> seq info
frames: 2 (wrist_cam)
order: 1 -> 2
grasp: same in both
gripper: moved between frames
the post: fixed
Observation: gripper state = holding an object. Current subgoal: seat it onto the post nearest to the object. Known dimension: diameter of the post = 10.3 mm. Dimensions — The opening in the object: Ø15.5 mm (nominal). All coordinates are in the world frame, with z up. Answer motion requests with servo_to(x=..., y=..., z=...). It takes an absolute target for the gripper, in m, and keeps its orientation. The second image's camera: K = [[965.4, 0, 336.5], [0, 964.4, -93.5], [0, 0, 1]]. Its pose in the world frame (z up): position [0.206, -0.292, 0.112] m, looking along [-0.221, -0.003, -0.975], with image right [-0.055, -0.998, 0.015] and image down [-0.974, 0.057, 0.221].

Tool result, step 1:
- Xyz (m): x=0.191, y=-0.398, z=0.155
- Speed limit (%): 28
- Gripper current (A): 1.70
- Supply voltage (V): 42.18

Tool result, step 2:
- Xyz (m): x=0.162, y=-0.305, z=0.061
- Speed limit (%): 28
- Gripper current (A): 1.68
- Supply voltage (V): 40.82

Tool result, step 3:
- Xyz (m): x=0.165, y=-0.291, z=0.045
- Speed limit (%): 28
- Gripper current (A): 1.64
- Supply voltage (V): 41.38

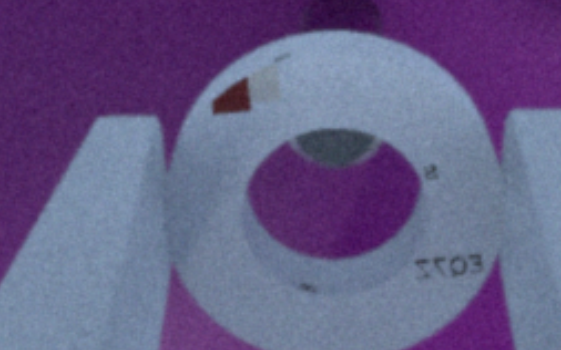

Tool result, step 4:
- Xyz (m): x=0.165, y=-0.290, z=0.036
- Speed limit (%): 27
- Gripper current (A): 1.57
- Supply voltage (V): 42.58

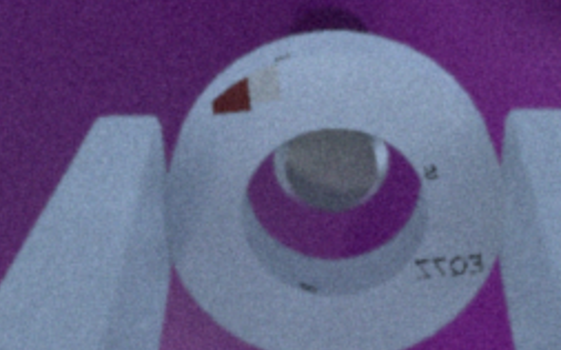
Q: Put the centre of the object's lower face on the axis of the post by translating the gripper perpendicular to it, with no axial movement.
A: servo_to(x=0.166, y=-0.290, z=0.036)
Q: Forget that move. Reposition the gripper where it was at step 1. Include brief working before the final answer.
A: Now at x=0.165, y=-0.290, z=0.036
Move by x=0.026, y=-0.108, z=0.119
x: 0.165 + 0.026 = 0.191
y: -0.290 - 0.108 = -0.398
z: 0.036 + 0.119 = 0.155
Answer: servo_to(x=0.191, y=-0.398, z=0.155)
